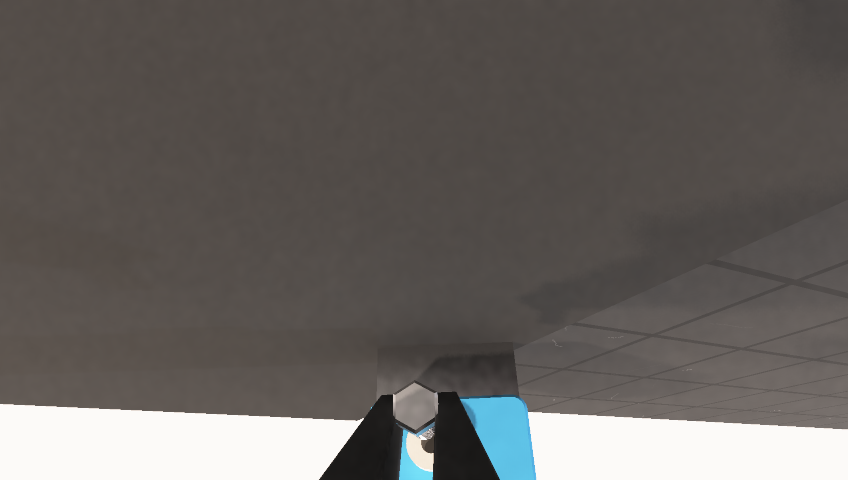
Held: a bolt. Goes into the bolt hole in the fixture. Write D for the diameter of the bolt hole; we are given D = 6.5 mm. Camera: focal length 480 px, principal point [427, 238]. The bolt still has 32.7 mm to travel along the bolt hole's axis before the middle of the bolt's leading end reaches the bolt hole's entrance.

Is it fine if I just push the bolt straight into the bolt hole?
Yes. It's lined up and straight, so guide it straight in.
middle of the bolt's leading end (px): [424, 428]
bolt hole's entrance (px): [430, 442]
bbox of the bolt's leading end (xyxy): [413, 416, 435, 440]
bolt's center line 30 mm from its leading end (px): [415, 407]
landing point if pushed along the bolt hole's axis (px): [431, 443]
